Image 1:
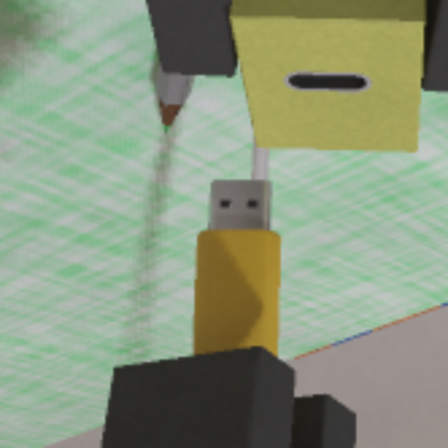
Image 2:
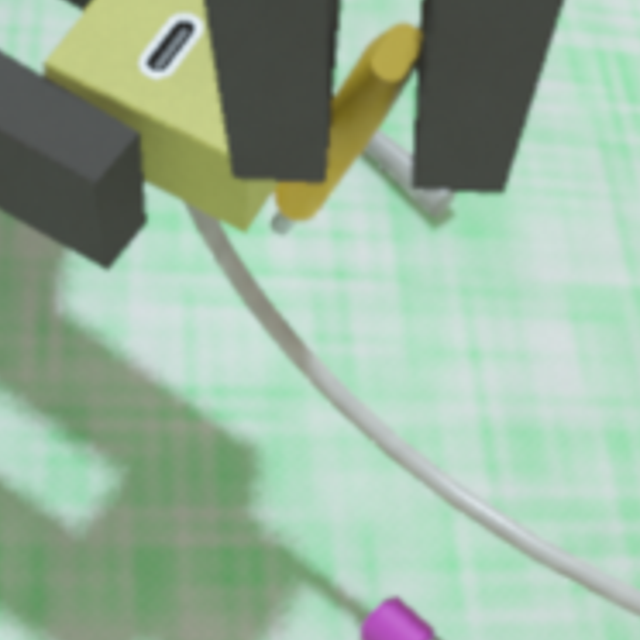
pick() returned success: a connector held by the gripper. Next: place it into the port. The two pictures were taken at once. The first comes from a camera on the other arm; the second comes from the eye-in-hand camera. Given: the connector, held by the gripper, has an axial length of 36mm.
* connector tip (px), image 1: (241, 181)
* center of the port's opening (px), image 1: (327, 81)
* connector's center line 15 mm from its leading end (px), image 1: (237, 293)
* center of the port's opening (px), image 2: (171, 45)
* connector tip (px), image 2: (292, 206)
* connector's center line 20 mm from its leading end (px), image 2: (345, 127)
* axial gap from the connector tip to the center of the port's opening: 1.1 mm
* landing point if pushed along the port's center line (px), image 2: (291, 210)
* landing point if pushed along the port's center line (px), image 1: (242, 174)

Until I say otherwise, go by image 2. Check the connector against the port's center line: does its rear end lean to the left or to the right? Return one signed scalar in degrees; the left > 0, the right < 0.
-12

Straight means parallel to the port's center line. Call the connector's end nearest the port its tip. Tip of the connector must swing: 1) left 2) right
2

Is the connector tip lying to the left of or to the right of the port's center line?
right

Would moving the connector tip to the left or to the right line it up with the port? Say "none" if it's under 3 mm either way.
left

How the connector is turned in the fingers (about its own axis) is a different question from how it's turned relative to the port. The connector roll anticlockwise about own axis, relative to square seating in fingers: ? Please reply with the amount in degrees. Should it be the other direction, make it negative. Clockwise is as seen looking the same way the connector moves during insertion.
-24

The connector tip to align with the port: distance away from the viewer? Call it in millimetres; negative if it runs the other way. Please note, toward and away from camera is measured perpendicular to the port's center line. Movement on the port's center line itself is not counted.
+22.4

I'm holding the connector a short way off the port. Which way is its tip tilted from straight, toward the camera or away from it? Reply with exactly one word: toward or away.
away

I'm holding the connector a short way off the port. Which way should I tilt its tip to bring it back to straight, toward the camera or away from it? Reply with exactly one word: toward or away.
toward

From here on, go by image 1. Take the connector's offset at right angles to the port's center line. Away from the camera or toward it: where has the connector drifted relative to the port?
Away from it
